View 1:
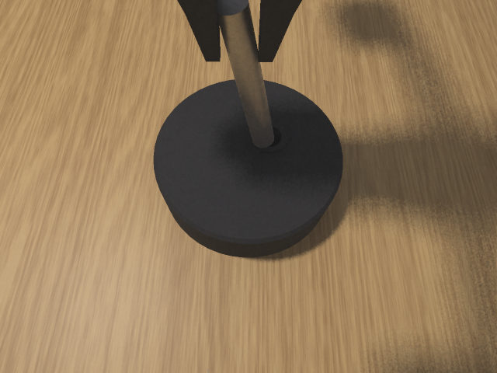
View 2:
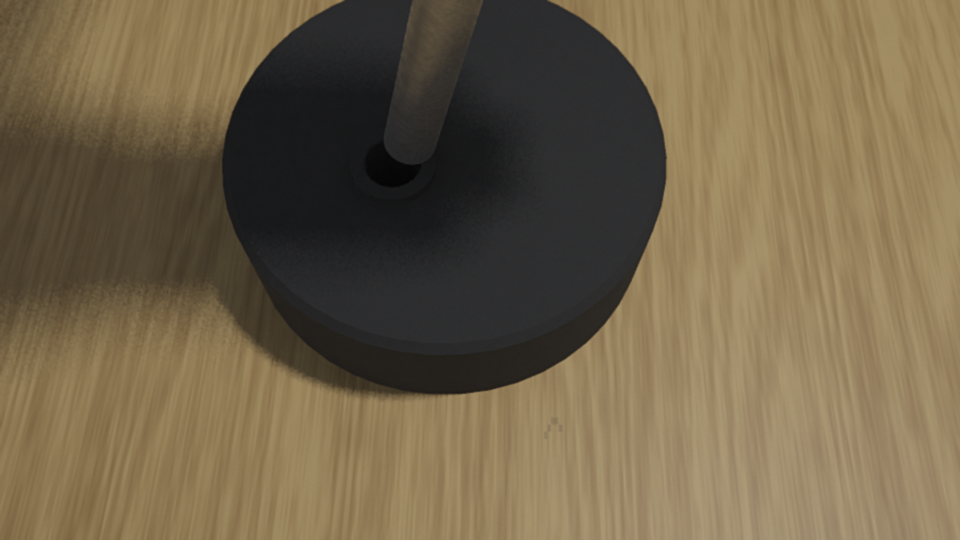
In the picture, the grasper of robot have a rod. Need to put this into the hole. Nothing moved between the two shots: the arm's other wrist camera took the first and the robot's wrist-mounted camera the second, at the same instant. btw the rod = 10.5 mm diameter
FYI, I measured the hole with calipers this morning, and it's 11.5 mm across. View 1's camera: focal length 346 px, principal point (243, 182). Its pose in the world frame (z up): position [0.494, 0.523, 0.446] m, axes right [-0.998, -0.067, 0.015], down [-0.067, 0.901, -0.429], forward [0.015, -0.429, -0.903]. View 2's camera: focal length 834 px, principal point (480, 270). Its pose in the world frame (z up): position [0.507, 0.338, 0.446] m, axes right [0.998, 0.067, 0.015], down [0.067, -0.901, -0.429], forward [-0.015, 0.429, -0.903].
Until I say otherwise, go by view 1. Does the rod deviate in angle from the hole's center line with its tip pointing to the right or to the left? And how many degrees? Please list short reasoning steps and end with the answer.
Tip at (263, 138)
50 mm back along its center line: (244, 58)
If it were straight, that would be at (272, 60)
The difference has a component of 28.8 px to the left
At about 2.84 px/mm, that's 28.8 / 2.84 = 10.1 mm
Its upper end leans asin(10.1 / 50) = 12° that way, so its tip points to the right
=> 12 deg right
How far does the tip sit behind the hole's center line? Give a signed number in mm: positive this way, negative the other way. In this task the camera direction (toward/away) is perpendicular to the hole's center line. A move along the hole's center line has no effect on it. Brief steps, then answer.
View 1: tip at (263, 138), hole at (269, 136)
View 2: tip at (409, 141), hole at (392, 162)
Let g be the gap along the axis, d the offset away from view 1's camera, and s the offset to the right in view 1
s ≈ -3.0 mm
In view 1 it looks -1.7 mm out along the axis: 0.55 g + 0.83 d + 0.01 s = -1.7
In view 2 it looks 3.6 mm out along the axis: 0.55 g - 0.8 d + 0.25 s = 3.6
Solving: g = 2.5 mm, d = -3.7 mm
=> -3.7
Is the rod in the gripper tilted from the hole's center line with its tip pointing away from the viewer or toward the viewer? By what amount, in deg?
1 deg toward
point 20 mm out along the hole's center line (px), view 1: (273, 111)
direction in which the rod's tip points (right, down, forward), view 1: [0.18, 0.46, 0.87]
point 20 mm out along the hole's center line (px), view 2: (384, 101)
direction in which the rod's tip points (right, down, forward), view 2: [-0.21, 0.38, 0.90]
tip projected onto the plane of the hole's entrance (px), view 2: (410, 148)
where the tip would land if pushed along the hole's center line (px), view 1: (263, 141)
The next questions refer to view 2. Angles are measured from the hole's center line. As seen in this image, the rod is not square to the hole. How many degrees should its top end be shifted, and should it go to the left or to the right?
11 degrees, to the left
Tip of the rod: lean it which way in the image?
Right
